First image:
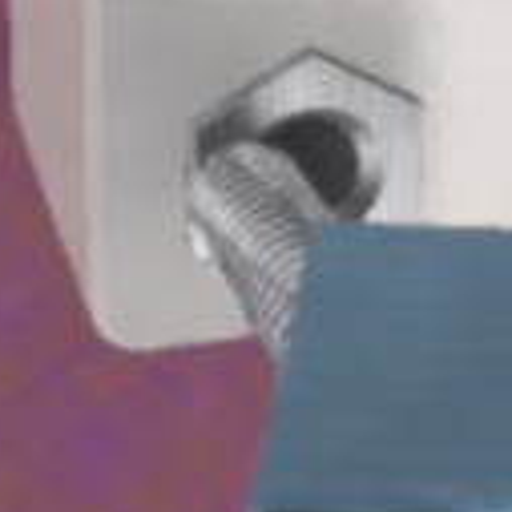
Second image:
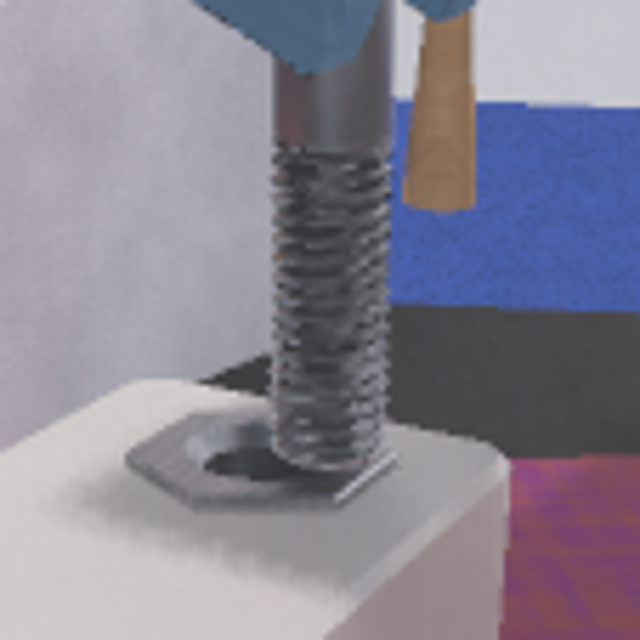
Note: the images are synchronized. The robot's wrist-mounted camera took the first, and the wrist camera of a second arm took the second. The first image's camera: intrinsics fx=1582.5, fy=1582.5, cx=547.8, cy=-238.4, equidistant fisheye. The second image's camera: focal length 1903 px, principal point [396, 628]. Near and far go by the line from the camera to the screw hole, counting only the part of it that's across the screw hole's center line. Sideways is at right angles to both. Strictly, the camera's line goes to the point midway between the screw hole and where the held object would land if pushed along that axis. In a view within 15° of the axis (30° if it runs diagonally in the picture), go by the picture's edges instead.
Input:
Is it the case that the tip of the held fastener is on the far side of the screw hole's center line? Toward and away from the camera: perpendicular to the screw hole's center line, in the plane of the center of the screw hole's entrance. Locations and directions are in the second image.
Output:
no

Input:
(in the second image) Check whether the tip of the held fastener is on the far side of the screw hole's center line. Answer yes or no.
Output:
no

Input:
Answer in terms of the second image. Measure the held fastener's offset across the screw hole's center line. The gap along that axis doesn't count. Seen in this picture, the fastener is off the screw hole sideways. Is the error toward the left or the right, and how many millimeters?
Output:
Toward the right, 7 mm

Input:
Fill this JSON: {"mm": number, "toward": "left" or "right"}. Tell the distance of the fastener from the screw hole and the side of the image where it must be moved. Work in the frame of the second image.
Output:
{"mm": 7, "toward": "left"}

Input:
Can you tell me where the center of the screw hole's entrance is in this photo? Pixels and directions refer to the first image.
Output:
[309, 180]

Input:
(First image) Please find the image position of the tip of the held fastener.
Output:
[240, 194]

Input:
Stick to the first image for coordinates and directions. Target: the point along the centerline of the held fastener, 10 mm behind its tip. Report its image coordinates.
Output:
[272, 242]

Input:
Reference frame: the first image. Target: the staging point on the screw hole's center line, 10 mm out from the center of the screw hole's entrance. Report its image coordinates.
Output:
[343, 227]

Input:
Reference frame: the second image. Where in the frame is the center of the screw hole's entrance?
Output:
[262, 450]

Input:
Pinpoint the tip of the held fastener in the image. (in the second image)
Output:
[327, 448]

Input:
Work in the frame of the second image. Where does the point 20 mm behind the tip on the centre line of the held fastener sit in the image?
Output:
[330, 256]

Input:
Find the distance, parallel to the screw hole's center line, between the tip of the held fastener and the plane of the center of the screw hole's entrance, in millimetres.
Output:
2 mm

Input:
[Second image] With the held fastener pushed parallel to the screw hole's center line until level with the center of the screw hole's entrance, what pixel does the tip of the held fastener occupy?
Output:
[327, 466]

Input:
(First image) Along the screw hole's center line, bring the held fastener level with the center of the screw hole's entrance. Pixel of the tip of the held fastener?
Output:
[234, 185]

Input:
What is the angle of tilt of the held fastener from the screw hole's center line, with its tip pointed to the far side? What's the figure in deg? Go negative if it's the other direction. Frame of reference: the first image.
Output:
0
